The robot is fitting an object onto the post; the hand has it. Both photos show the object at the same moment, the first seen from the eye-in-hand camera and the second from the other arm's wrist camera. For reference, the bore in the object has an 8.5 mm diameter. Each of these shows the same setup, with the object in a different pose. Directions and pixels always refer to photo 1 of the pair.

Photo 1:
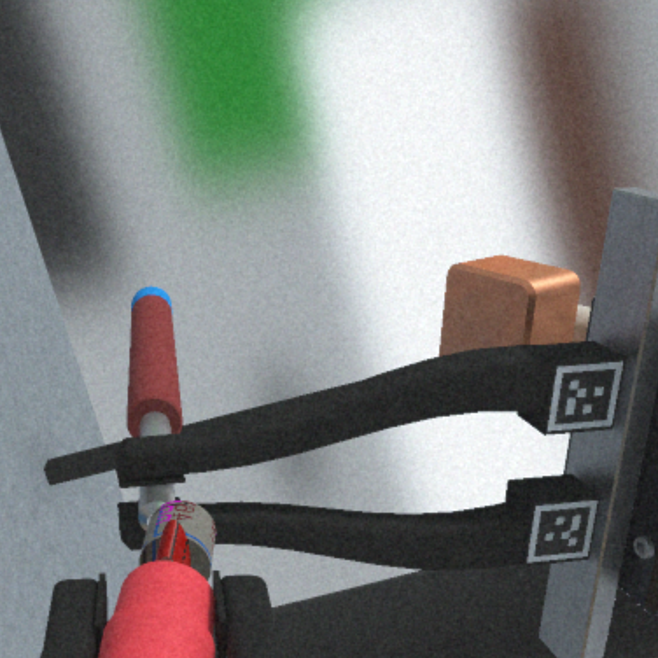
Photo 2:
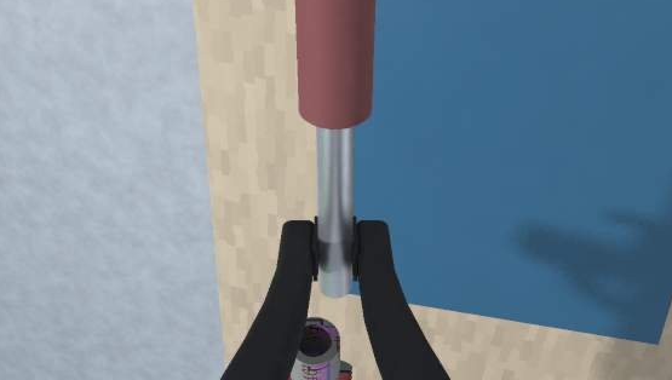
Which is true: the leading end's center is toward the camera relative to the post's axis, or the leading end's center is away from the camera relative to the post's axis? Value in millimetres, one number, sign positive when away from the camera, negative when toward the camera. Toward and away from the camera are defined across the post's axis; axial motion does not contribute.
-5
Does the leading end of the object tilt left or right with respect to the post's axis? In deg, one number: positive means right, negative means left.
8
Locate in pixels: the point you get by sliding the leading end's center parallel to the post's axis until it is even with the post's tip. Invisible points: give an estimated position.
(179, 499)

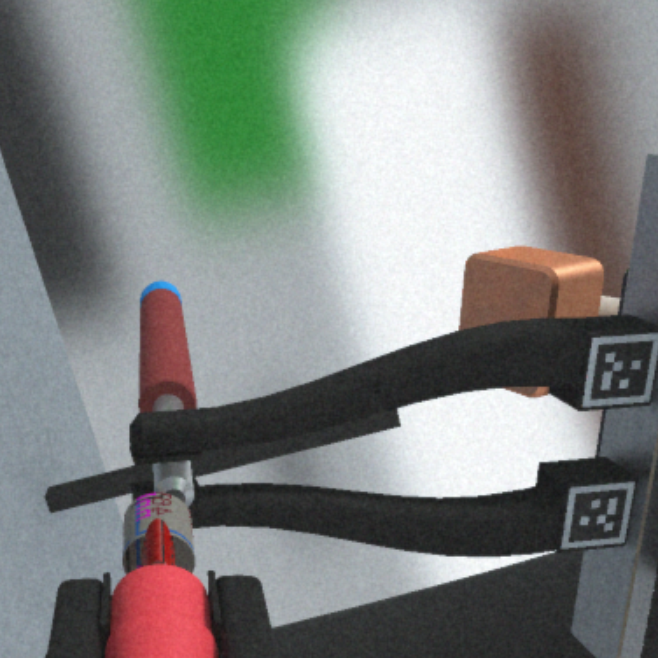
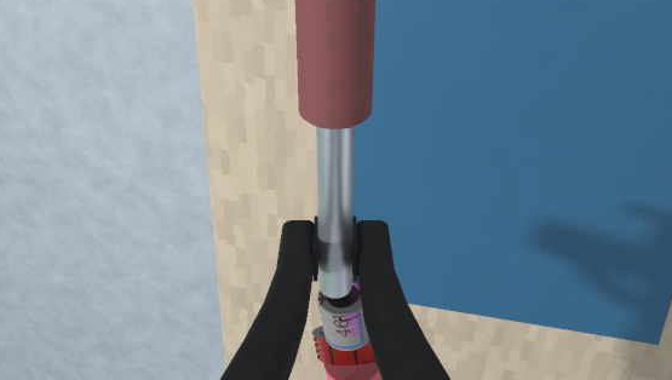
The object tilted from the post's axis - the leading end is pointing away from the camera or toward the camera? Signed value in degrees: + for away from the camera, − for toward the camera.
-7
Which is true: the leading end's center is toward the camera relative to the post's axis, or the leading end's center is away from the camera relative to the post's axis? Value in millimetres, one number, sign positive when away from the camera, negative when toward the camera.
2
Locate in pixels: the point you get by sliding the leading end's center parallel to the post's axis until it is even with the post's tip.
(157, 508)

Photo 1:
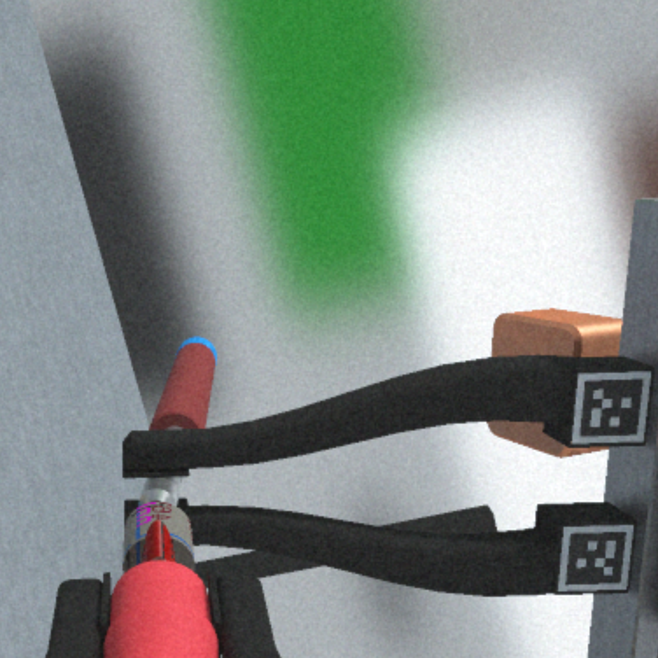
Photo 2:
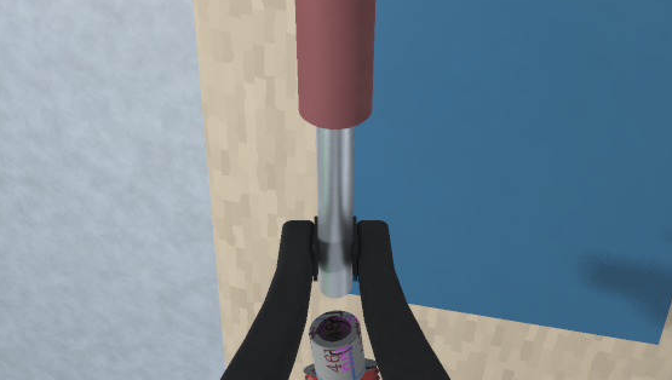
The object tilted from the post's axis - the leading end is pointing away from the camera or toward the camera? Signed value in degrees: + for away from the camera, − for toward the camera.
-5
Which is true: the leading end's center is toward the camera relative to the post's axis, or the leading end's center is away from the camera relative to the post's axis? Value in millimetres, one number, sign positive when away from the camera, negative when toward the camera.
-1
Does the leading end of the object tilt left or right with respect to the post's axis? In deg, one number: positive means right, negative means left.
-8
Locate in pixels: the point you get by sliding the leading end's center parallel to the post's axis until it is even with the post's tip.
(163, 508)

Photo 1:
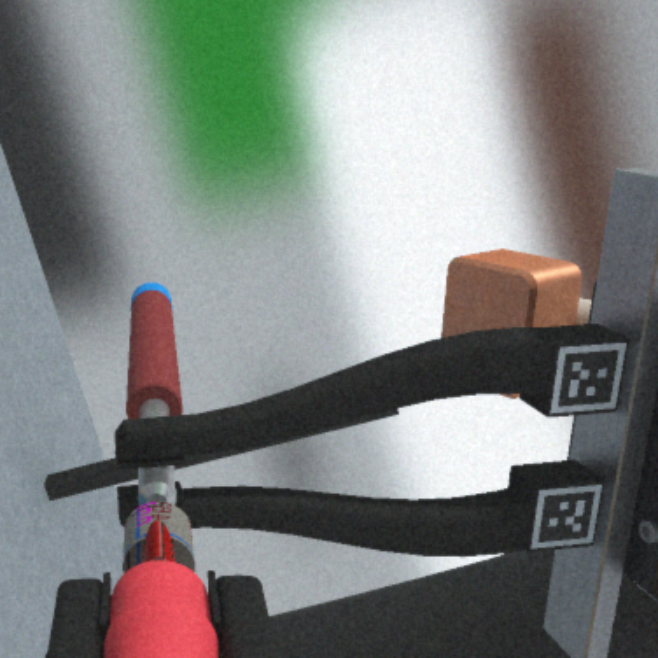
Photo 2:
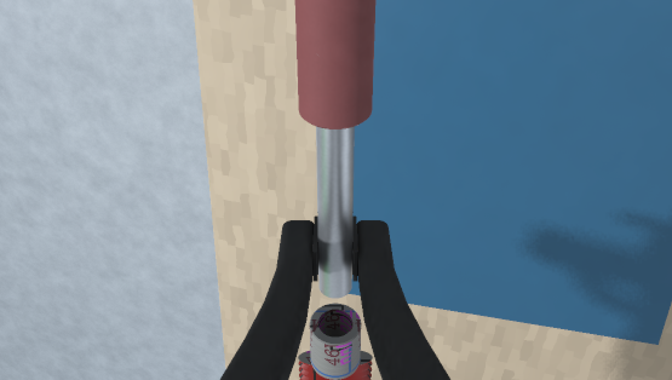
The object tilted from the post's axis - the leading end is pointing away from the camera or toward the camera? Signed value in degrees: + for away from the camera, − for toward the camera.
0
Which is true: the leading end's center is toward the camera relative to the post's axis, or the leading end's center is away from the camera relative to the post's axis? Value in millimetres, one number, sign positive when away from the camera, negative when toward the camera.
0
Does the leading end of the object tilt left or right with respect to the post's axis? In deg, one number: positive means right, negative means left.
0
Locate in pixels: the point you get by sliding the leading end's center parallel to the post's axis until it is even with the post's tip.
(157, 503)

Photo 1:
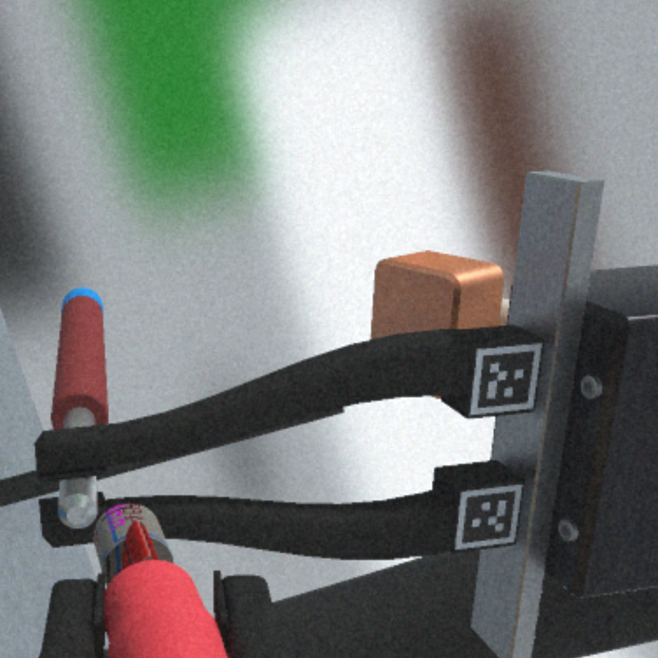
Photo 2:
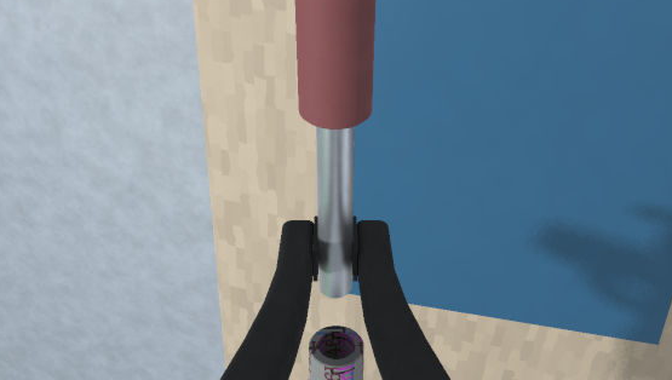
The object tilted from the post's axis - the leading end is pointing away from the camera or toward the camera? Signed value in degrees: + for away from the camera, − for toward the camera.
0
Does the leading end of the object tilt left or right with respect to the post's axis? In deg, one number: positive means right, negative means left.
-7
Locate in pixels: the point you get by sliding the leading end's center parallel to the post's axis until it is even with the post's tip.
(124, 514)

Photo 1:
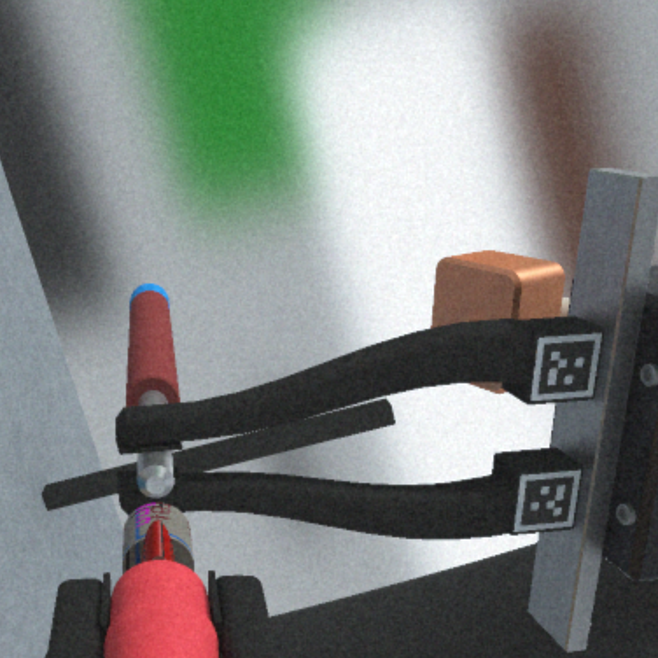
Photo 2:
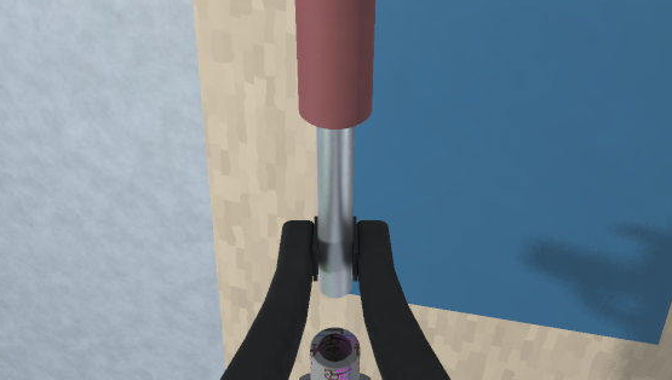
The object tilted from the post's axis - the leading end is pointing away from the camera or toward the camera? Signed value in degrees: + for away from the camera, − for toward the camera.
0
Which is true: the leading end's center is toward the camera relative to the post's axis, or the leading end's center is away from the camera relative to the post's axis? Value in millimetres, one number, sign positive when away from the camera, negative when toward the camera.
0
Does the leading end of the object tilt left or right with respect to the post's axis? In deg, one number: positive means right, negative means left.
0
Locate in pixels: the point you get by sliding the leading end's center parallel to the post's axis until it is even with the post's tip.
(155, 485)
